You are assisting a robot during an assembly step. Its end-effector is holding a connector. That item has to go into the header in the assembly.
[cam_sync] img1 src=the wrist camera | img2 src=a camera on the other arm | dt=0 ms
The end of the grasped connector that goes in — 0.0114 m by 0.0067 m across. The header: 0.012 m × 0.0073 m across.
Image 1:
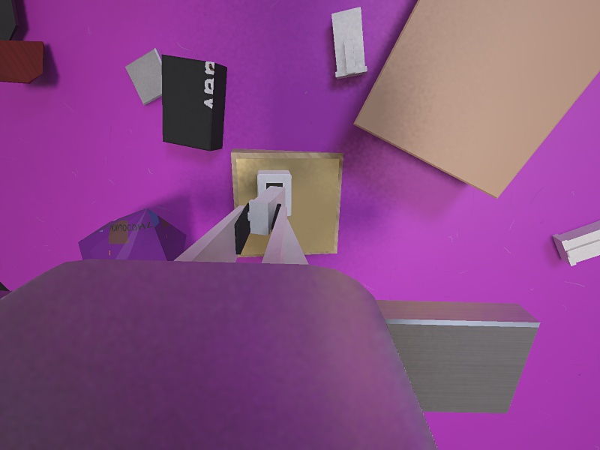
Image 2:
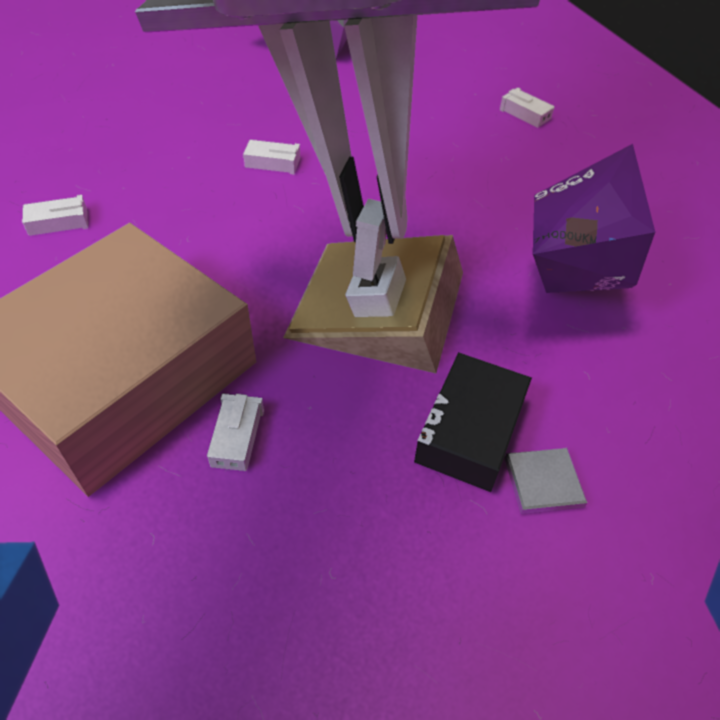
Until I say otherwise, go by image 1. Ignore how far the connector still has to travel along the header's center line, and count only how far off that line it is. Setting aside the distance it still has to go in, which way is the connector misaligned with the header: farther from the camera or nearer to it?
Farther
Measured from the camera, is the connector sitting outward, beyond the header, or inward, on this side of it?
Outward
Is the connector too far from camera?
Yes
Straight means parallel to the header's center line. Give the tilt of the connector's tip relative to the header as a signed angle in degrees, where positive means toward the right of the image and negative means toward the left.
+22°
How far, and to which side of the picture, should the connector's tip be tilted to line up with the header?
22° to the left
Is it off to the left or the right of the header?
right
